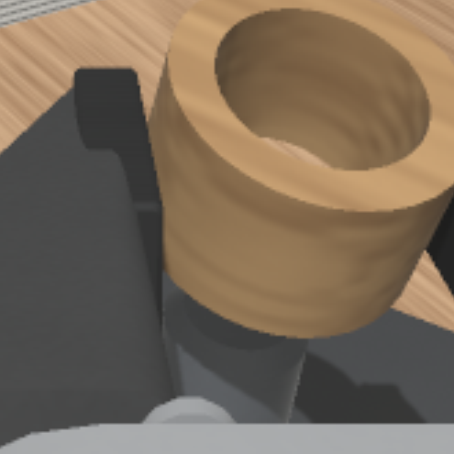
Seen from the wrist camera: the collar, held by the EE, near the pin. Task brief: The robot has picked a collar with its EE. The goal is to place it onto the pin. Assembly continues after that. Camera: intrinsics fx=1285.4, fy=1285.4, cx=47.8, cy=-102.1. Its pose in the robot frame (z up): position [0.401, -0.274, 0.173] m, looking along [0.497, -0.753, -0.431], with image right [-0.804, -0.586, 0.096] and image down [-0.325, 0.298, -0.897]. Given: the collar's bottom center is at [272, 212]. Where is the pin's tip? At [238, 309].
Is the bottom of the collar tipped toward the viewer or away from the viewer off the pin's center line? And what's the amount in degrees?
Away, 11 degrees

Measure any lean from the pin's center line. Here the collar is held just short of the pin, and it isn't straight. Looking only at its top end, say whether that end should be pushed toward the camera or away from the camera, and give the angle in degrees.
Away from the camera, 11°

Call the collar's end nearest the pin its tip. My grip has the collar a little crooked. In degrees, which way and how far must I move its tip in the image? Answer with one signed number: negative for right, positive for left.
-6°

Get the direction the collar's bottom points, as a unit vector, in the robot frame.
[0.16, -0.15, -0.98]

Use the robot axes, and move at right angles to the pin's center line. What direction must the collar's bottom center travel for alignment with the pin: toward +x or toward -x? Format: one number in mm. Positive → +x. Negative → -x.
+2.5

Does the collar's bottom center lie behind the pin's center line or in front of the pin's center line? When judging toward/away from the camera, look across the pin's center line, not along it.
In front

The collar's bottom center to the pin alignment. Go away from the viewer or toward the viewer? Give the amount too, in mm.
Away, 3.8 mm
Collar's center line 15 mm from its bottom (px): [311, 111]
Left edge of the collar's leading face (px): [135, 167]
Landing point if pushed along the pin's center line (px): [245, 336]
